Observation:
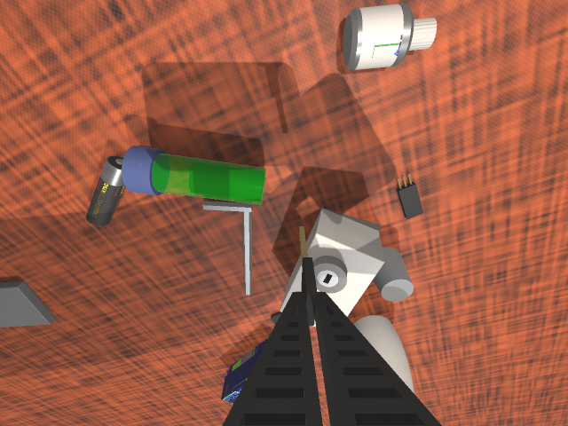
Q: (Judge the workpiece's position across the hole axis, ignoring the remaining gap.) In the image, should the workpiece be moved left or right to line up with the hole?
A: Right

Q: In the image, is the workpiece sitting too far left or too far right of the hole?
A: Left

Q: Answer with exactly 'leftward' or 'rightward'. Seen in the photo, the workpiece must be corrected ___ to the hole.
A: rightward

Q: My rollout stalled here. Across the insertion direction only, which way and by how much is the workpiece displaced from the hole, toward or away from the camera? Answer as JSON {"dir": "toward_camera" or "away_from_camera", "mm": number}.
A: {"dir": "toward_camera", "mm": 34.0}

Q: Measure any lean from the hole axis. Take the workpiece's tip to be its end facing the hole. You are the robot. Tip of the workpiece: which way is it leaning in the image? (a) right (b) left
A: b

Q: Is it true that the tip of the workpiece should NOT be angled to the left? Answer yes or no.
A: yes

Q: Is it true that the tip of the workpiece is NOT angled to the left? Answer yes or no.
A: no

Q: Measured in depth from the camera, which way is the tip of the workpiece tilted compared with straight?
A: Toward the camera

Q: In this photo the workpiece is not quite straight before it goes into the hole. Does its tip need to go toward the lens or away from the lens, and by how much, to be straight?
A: Away from the lens, 4°
